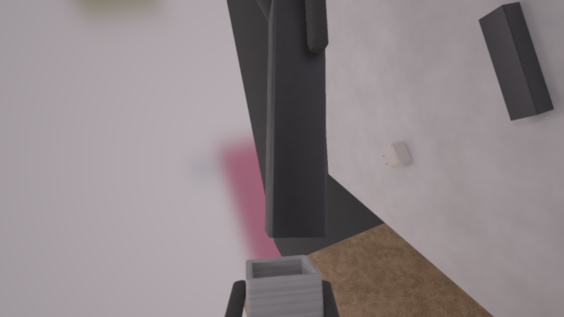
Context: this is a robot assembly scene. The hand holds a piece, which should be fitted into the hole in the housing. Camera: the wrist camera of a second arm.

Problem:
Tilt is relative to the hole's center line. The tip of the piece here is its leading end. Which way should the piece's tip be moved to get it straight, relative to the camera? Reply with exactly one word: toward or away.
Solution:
away
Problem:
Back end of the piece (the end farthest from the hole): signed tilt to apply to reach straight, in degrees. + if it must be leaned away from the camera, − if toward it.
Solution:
-1.9°
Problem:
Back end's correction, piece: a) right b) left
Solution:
b
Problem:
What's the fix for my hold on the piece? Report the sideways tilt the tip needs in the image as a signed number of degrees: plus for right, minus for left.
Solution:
3.2°
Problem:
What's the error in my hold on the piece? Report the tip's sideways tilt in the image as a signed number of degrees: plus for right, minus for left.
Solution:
-3.2°
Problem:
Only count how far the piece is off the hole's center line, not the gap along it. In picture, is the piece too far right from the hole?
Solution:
Yes
